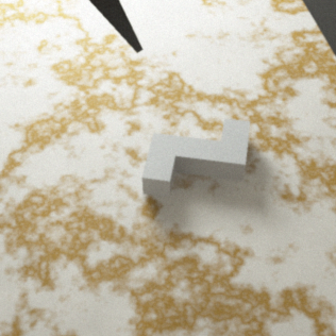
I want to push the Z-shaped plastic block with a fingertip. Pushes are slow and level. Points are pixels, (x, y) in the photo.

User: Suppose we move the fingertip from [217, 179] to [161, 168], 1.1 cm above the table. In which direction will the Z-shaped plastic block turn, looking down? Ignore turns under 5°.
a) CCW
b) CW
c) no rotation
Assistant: b
